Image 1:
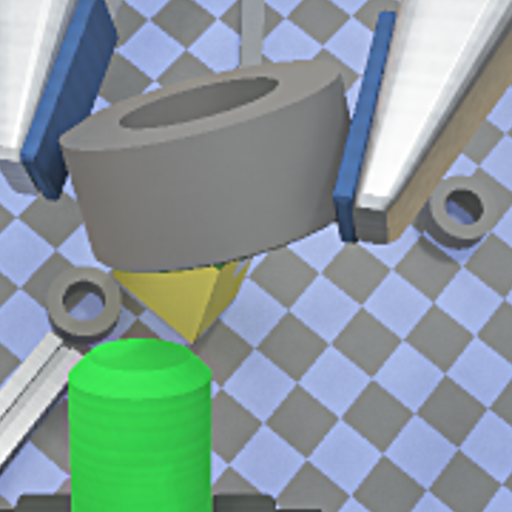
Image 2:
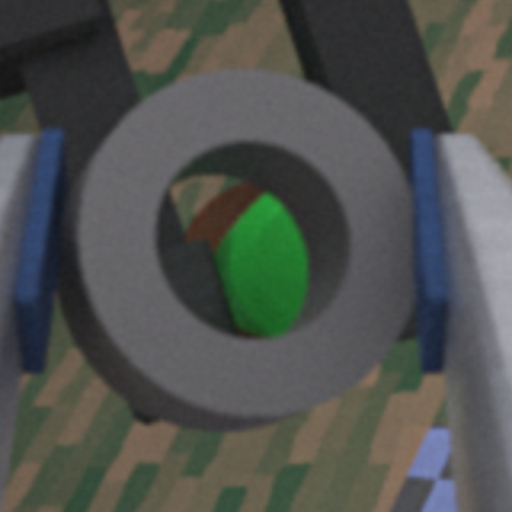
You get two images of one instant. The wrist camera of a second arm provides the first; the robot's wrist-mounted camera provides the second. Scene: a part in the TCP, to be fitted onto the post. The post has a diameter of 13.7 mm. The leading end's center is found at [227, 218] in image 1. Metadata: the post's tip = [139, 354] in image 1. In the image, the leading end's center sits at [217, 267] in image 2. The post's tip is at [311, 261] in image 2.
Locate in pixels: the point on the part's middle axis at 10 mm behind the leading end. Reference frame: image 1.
[200, 111]

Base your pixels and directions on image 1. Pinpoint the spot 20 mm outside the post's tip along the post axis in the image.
[137, 142]

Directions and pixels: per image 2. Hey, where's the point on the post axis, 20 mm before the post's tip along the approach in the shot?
[334, 252]

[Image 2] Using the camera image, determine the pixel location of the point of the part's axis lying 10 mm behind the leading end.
[251, 241]

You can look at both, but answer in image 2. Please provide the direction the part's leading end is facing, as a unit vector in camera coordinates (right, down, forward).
[-0.27, 0.24, 0.93]

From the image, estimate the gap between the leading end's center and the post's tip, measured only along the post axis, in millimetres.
13

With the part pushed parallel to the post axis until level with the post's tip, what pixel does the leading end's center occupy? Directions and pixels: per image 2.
[212, 271]

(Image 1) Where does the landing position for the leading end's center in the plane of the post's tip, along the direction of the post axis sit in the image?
[226, 360]

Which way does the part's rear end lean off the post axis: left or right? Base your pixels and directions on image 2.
right

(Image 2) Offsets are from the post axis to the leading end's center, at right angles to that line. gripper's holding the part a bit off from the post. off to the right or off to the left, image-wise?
to the left

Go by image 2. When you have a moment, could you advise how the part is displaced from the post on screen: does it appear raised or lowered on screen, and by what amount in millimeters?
Lowered, 1 mm

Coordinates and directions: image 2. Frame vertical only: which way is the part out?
Toward the bottom

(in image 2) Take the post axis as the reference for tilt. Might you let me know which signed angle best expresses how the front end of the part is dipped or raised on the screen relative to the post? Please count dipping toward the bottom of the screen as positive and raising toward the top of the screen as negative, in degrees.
+9°
